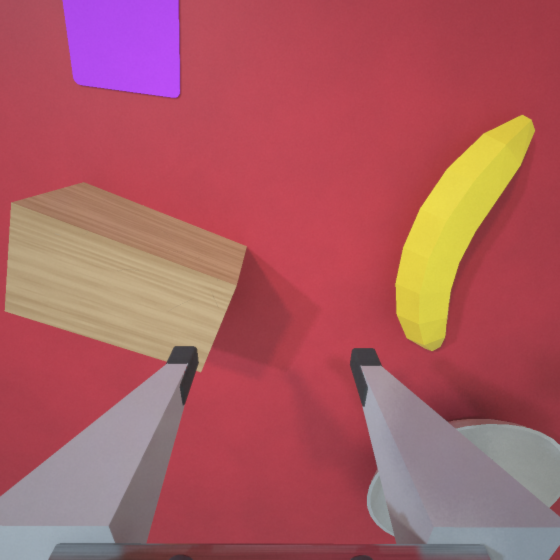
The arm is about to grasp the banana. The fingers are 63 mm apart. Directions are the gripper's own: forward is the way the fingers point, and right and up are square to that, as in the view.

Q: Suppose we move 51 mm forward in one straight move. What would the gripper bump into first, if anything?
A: The wooden block
